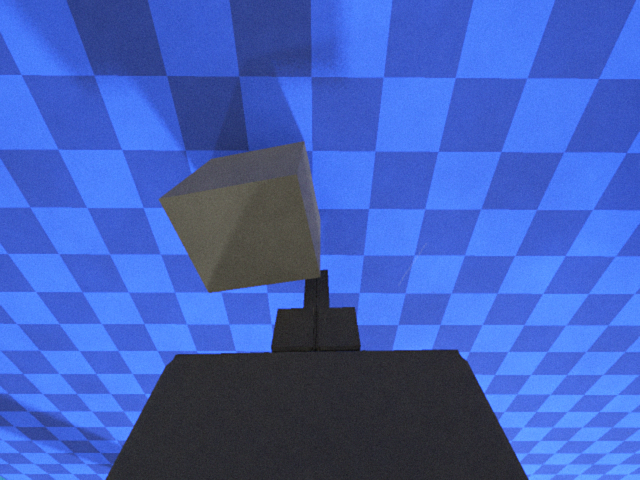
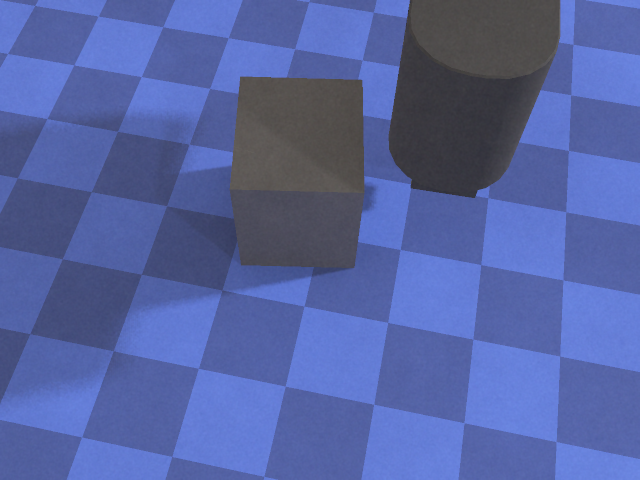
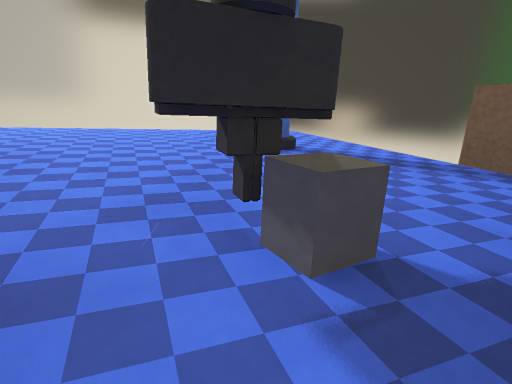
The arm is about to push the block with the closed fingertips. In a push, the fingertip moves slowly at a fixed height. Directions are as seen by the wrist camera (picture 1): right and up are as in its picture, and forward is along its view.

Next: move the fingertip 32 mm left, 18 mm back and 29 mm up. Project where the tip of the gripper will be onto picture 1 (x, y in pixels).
[251, 227]

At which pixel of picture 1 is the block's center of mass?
[260, 211]

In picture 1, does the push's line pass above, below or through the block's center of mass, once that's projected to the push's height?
Below it

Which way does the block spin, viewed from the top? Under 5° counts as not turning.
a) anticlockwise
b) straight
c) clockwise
c

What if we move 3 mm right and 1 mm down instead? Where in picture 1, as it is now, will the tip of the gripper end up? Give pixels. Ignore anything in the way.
[322, 283]
